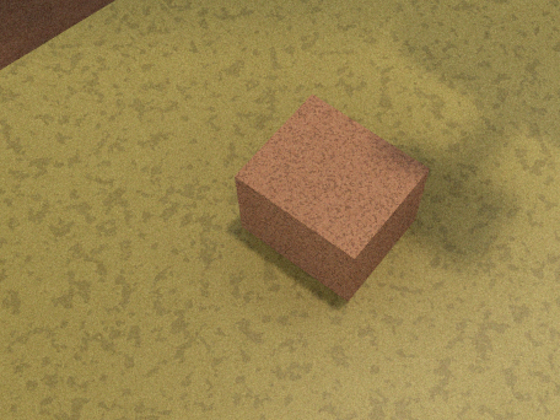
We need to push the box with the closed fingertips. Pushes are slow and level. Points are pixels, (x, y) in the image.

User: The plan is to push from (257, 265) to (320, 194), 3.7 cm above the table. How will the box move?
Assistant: It slides along with almost no turn.
